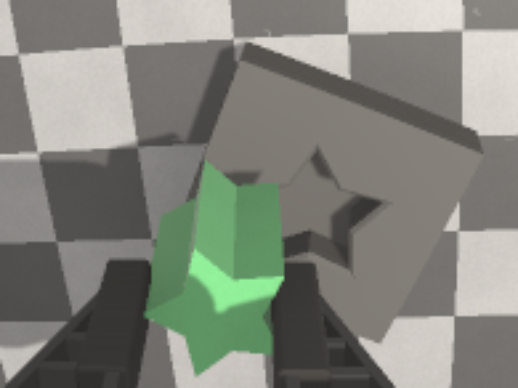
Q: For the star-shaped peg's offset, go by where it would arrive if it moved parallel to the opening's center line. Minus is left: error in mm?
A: -18.0 mm
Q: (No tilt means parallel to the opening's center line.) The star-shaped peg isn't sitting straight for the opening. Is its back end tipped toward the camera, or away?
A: Toward
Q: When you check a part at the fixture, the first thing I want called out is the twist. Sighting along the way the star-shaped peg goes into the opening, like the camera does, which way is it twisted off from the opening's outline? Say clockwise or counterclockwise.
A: counterclockwise
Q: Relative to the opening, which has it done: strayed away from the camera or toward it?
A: toward
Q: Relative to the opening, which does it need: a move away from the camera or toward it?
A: away
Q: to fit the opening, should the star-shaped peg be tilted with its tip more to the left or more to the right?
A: right
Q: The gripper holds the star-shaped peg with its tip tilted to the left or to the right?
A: The tip is tilted to the left.
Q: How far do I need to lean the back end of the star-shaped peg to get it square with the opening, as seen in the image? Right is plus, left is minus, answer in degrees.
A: -4.7°
